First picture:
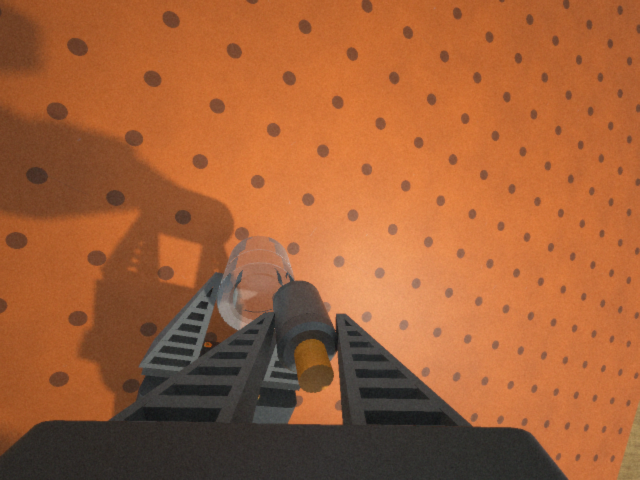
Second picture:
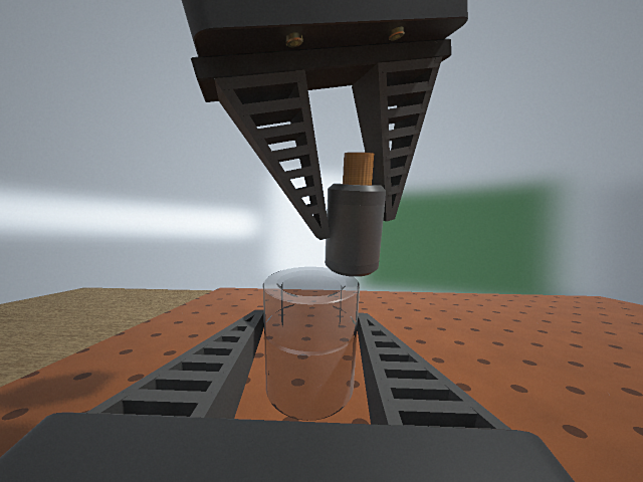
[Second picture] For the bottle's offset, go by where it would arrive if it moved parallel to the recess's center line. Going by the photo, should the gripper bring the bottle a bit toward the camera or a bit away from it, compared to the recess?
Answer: A bit toward the camera, 7.2 mm.
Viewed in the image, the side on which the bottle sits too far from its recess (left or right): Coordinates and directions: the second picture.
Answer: Right
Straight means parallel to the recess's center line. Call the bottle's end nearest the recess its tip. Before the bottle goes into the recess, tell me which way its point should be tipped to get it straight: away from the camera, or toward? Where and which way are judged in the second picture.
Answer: Toward
